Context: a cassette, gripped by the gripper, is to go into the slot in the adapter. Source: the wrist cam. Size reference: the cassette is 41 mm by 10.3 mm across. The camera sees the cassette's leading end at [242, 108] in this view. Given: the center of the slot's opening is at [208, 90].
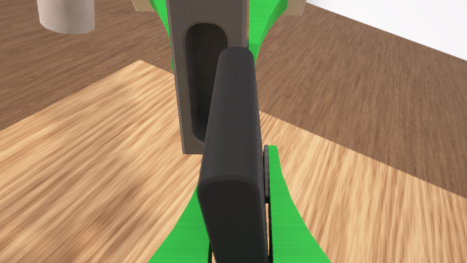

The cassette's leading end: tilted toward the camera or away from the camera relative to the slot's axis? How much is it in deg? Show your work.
Leading end at [242, 108]
50 mm back along its center line: [239, 242]
If it were straight, that would be at [238, 233]
The difference has a component of 9.2 px away from the camera
At about 3.41 px/mm, that's 9.2 / 3.41 = 2.7 mm
Its rear end leans asin(2.7 / 50) = 3° that way, so its leading end points toward the camera
=> toward, 3°
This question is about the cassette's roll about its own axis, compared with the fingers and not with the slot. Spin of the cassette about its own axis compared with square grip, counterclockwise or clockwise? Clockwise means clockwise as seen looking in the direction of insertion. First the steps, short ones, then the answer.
Across its leading end, its midline runs from [228, 110] to [257, 107]
Square in the fingers, that would run from [228, 108] to [257, 109]
So it's rolled about 7° counterclockwise
=> counterclockwise
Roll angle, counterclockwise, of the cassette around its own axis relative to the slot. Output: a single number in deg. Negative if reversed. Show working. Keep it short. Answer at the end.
Across its leading end, its midline runs from [228, 110] to [257, 107]
Matched to the slot, that would run from [228, 108] to [257, 109]
So it's rolled about 7° counterclockwise
=> +7
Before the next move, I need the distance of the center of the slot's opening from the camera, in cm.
11.6 cm
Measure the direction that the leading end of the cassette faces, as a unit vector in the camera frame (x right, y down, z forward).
[-0.01, -0.62, 0.78]
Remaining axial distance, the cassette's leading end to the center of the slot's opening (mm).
11.1 mm
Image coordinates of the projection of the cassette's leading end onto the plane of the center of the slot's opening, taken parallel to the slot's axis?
[243, 93]
